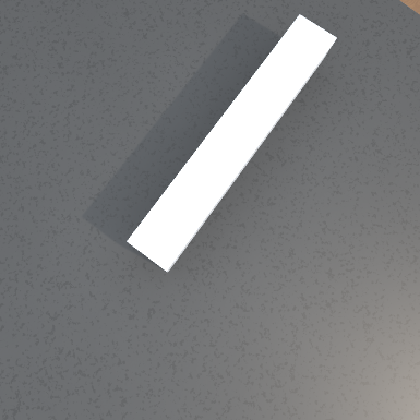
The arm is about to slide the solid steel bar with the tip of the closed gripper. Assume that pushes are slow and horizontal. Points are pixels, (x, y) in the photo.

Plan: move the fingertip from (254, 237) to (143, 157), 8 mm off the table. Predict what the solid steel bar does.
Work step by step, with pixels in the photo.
In the photo, it goes mostly left.
The center of mass is at (234, 142).
The push's line passes below the center of mass.
Pushing left, below the center of mass, turns it clockwise.
Answer: It slides, and turns clockwise by about 40° (seen from above).
